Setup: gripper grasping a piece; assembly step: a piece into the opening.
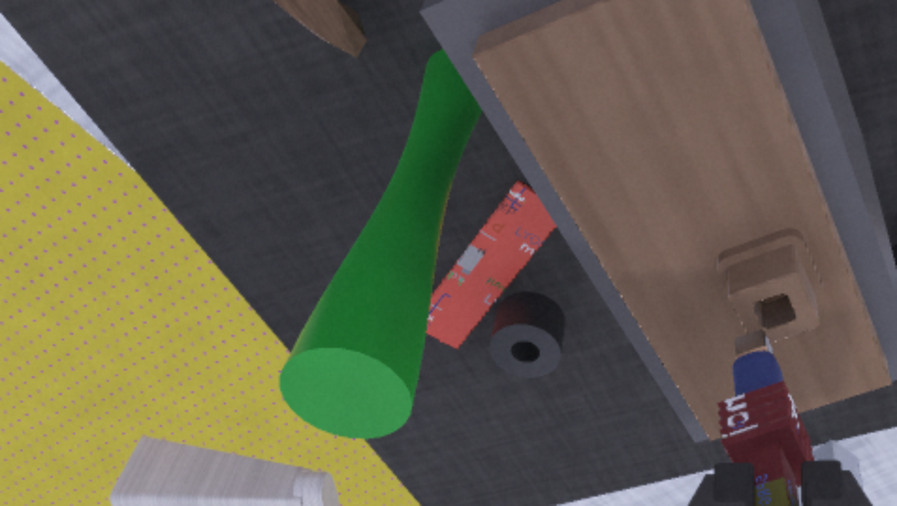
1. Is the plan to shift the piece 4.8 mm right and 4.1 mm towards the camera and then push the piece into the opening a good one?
Not yet. Tilt the piece's tail end 3° left and 3° away from the camera, pivoting on its tip. Then make that move, and push it straight in.
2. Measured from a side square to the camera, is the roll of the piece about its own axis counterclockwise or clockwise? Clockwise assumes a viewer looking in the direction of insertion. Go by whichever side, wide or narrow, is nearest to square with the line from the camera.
Counterclockwise
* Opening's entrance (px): [774, 312]
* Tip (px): [753, 345]
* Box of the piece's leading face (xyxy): [732, 327, 773, 361]
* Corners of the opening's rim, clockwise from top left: [751, 304], [785, 292], [797, 319], [764, 331]
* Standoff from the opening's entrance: 4.6 mm
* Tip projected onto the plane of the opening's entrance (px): [752, 330]
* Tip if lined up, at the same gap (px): [776, 326]
